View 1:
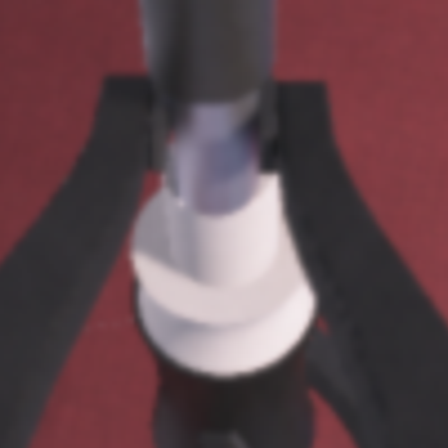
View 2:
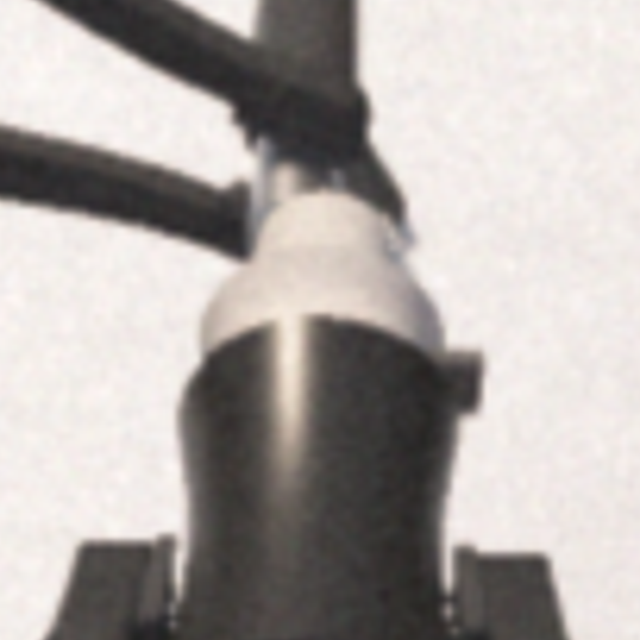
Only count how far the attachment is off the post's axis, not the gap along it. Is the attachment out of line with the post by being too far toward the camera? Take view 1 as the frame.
No
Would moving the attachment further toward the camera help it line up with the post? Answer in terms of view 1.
Yes
